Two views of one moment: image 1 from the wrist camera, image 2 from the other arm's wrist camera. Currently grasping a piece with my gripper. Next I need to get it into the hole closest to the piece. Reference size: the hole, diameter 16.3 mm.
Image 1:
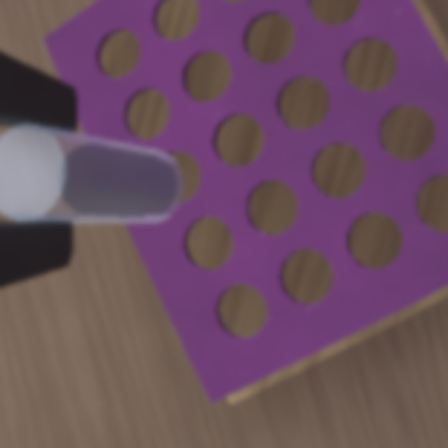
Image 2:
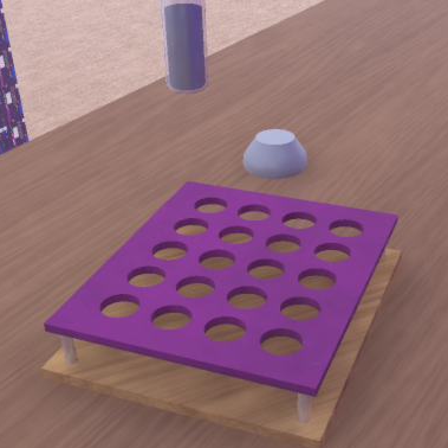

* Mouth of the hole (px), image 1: (271, 207)
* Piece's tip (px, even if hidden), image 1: (153, 186)
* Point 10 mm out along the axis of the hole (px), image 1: (261, 206)
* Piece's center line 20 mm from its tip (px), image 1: (106, 181)
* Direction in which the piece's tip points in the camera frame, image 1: [0.27, -0.02, 0.96]
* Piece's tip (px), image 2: (187, 87)
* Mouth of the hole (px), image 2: (195, 286)
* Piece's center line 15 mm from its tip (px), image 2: (185, 43)
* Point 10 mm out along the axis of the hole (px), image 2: (194, 265)
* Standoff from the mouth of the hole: 8.25 cm
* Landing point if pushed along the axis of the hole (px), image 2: (200, 285)
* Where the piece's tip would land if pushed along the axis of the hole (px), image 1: (273, 200)

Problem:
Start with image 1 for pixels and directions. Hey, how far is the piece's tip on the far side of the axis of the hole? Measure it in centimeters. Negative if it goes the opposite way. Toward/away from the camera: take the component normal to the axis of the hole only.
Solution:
-0.03
